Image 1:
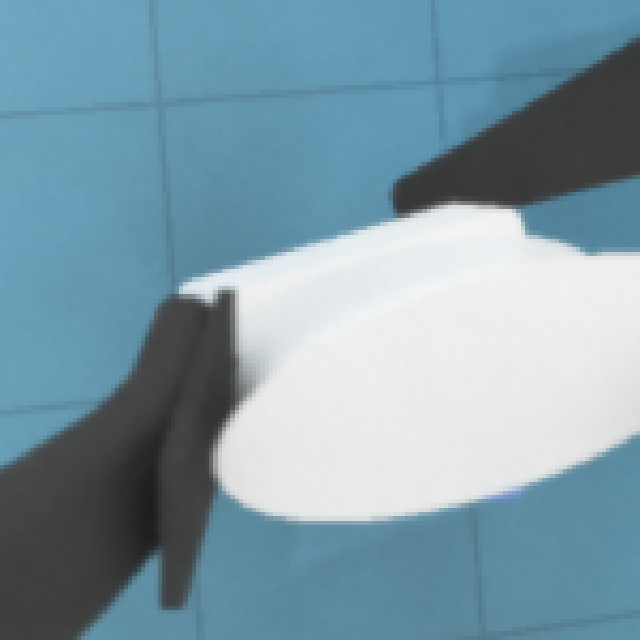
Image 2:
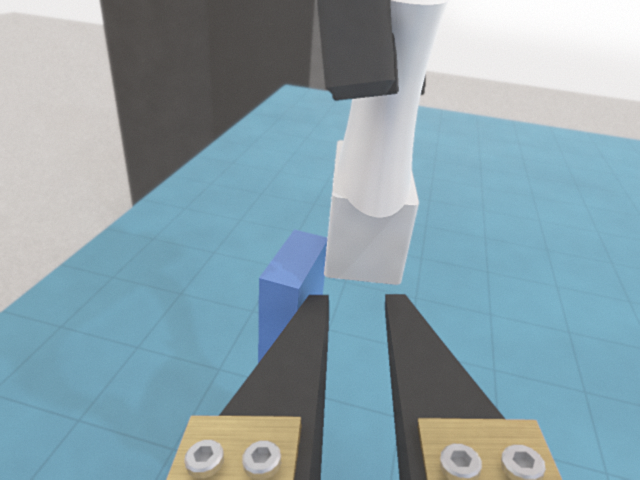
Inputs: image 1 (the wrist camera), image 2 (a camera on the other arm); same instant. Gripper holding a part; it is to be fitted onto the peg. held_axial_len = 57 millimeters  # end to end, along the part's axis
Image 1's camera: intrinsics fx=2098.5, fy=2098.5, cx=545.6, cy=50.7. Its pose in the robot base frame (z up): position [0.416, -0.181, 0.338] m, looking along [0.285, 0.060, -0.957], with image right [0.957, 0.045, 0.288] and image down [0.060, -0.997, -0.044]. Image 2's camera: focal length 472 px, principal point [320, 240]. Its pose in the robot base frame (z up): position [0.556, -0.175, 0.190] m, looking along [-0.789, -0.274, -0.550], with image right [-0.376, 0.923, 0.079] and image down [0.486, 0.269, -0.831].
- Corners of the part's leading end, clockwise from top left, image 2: [330, 210], [392, 216], [401, 286], [323, 278]
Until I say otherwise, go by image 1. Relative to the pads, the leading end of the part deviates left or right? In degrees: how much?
14° left
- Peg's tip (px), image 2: [296, 256]
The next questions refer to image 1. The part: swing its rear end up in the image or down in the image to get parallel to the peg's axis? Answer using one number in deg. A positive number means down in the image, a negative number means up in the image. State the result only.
0
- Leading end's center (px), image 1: [344, 324]
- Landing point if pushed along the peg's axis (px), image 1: [338, 322]
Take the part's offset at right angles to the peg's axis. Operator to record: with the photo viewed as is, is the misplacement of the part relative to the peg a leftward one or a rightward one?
Leftward
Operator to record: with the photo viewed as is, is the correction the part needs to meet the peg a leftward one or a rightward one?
Rightward
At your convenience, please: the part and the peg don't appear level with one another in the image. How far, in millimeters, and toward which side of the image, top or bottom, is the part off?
Toward the top, 14.4 mm
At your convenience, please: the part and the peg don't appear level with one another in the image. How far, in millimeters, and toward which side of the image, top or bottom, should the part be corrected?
Toward the bottom, 14.4 mm
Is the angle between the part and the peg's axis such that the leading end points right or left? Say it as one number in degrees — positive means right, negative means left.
0
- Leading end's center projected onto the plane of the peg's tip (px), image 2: [360, 253]
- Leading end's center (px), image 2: [361, 244]
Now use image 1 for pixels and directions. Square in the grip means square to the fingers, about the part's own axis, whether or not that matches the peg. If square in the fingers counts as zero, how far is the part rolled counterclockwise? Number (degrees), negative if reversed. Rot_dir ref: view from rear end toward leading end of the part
+16
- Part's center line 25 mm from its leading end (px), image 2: [376, 151]
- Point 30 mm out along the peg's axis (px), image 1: [489, 504]
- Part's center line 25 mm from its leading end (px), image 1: [397, 346]
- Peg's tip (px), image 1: [414, 457]
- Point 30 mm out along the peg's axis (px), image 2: [303, 142]
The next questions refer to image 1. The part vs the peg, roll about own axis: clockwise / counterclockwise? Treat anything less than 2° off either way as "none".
Counterclockwise
